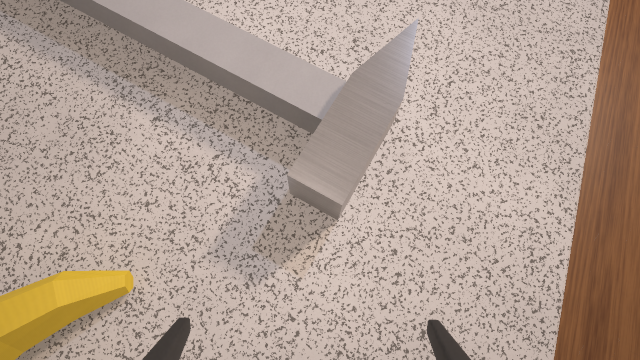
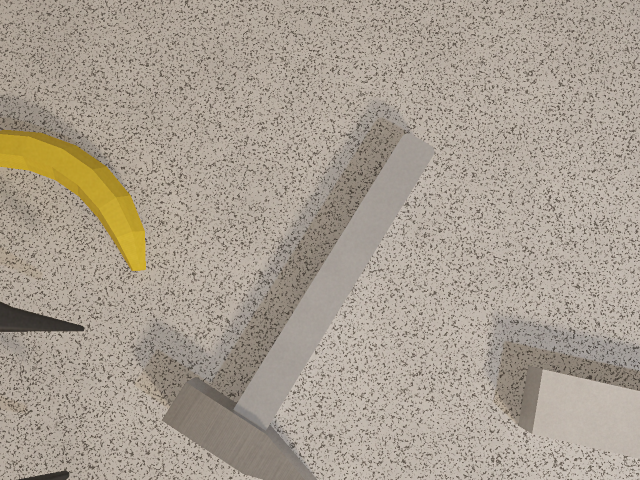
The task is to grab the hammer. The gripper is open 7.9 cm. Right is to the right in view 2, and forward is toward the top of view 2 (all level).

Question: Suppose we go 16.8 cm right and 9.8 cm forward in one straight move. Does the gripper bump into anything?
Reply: No
